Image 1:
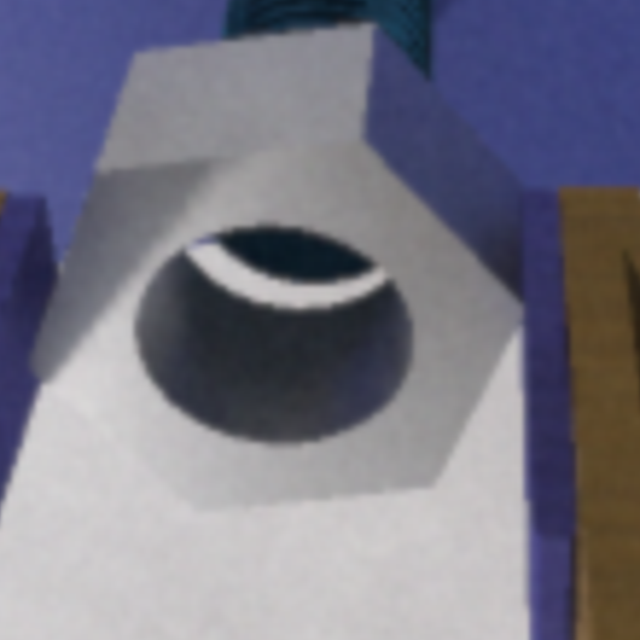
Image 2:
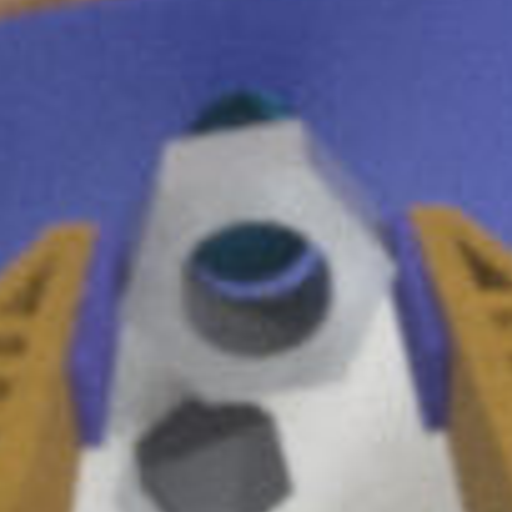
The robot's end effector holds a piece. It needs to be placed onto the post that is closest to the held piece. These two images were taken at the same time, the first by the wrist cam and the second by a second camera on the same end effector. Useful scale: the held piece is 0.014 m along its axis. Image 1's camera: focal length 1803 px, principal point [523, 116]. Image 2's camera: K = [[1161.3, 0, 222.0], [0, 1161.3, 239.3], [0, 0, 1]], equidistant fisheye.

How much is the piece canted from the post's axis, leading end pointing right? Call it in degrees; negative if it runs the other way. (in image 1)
1
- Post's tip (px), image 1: [310, 195]
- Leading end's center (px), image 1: [295, 207]
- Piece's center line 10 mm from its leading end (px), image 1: [281, 301]
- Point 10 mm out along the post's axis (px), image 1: [299, 287]
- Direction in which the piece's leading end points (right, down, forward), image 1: [-0.02, -0.52, 0.85]
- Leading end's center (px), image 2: [253, 234]
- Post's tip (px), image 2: [246, 228]
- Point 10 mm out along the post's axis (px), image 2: [246, 268]
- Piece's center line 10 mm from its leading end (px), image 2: [255, 275]
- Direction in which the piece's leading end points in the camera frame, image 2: [0.00, -0.44, 0.90]
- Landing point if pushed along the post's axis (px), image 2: [253, 228]
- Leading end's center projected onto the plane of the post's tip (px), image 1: [297, 194]
